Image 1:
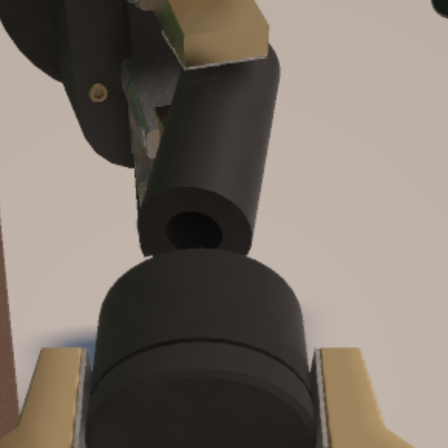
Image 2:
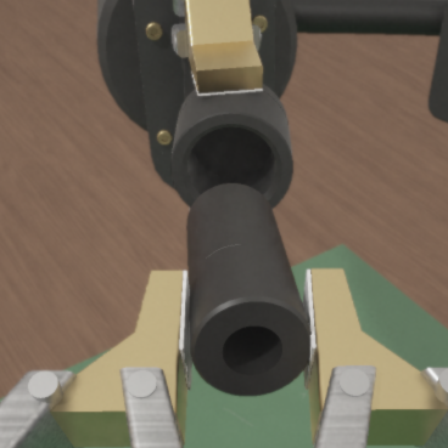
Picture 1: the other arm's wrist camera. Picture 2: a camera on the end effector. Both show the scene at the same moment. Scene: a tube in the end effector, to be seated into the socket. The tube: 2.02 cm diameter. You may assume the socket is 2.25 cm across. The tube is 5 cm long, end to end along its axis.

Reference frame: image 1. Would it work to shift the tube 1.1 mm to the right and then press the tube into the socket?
No. Swing the tube's back end 8.8° to the left and 5.2° away from the viewer, pivoting on its tip. Then make that move, and slide it straight in.
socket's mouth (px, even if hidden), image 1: (200, 327)
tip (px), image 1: (194, 233)
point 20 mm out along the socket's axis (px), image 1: (200, 245)
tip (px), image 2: (230, 225)
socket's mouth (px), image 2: (231, 171)
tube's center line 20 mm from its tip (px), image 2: (237, 266)
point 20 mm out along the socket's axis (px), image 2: (230, 214)
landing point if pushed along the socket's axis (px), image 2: (232, 175)
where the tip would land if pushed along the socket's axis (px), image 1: (193, 327)

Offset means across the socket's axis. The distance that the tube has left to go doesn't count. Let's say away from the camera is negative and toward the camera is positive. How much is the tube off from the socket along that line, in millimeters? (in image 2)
-1.1 mm

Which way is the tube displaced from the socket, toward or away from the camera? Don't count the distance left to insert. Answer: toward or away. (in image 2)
away
